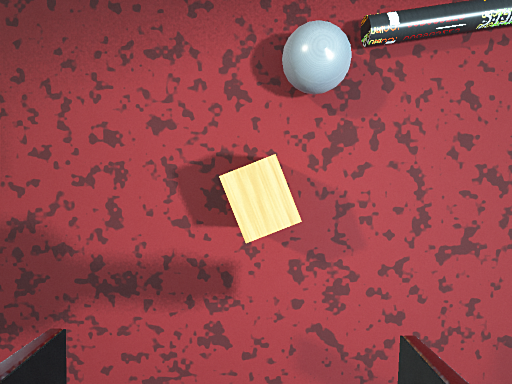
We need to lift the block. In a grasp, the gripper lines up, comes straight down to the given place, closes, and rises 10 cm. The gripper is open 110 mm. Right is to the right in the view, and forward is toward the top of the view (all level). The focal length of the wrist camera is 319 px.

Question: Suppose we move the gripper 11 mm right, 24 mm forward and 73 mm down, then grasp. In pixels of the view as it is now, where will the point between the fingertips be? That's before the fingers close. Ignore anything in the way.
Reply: (261, 243)

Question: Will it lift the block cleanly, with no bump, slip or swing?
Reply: No
